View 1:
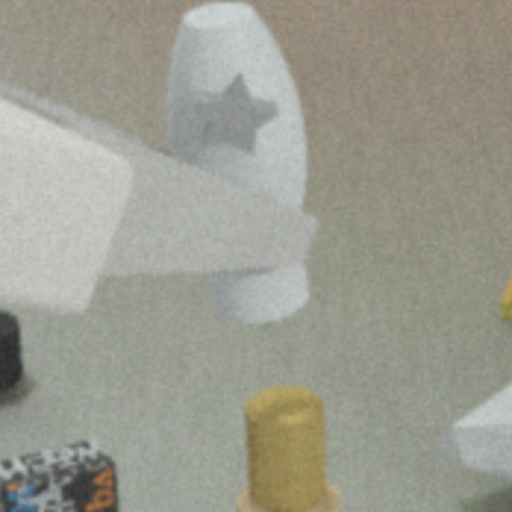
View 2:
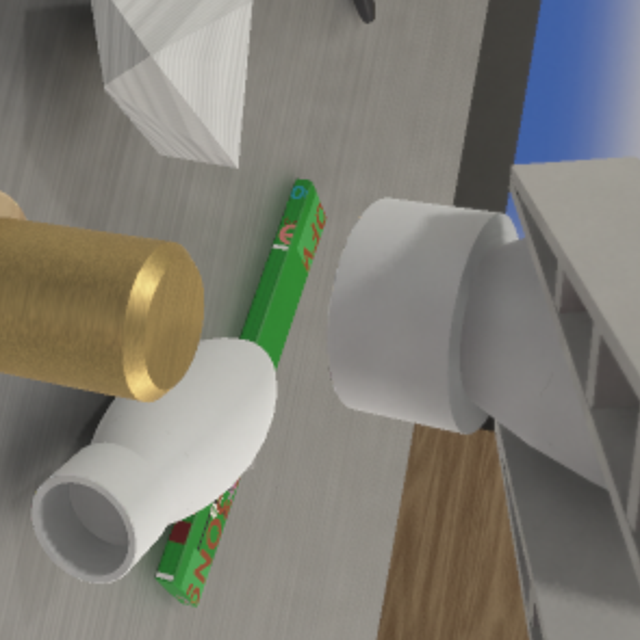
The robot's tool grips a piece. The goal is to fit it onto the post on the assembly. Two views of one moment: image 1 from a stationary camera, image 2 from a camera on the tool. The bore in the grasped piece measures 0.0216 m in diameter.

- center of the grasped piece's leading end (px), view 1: [261, 301]
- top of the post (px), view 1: [284, 400]
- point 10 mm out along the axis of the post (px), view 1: [282, 367]
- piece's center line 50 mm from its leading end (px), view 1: [236, 131]
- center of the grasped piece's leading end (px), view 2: [371, 303]
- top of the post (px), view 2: [175, 324]
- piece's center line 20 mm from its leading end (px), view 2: [536, 332]
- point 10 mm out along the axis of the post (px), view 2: [245, 336]
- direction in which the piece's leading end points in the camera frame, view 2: [-0.87, -0.12, 0.47]
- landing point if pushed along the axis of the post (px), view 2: [169, 271]
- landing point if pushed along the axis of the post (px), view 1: [265, 390]
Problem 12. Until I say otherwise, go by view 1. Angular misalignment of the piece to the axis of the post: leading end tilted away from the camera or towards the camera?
away
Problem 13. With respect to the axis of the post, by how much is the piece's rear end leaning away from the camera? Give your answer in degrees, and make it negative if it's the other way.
-2
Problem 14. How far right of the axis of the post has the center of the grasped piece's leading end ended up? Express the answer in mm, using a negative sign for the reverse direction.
-4.9
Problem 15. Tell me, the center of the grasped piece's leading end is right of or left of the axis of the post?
left
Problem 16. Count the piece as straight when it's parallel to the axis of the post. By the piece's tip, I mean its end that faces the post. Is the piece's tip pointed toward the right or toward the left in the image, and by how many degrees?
Toward the right, 5°
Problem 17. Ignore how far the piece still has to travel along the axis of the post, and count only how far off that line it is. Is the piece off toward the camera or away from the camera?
away from the camera
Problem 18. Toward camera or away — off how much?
6.2 mm away from the camera.
